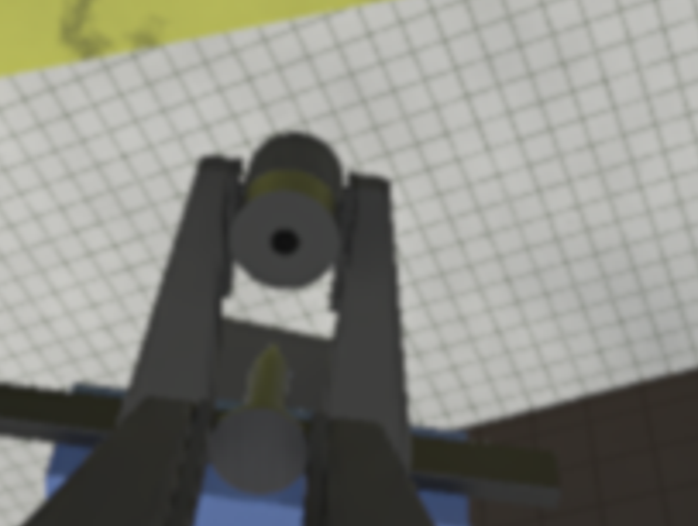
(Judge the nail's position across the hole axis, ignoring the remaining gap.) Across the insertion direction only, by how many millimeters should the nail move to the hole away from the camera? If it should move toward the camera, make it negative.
+11 mm
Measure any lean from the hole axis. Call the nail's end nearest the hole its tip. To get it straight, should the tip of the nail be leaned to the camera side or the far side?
Lean it 4° to the camera side.
